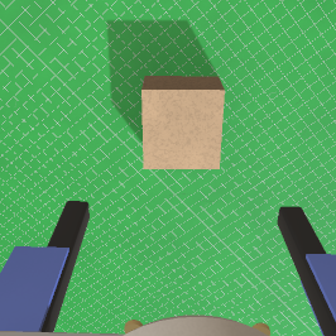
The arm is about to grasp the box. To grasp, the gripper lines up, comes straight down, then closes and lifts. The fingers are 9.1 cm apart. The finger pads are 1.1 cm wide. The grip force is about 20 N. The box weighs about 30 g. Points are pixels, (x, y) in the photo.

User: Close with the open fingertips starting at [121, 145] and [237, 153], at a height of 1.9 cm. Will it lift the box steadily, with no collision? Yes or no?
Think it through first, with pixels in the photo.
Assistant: Way in: clear.
The fingers overlap it by 1.4 cm from their tips.
Width at the pads: 5.7 cm
Once gripped, the pads press on it head-on.
Weight: about 30 g
Center of mass: [181, 122], 2.2 cm horizontally from the middle of where it's gripped
The pads can hold that.
Answer: Yes
